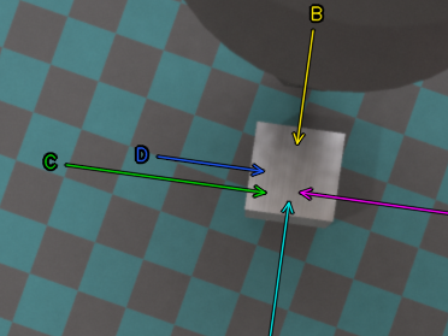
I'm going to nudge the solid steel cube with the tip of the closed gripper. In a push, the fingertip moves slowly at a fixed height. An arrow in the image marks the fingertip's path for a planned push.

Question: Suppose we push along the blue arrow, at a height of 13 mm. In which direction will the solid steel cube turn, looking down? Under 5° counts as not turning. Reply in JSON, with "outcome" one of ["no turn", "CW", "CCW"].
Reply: {"outcome": "no turn"}
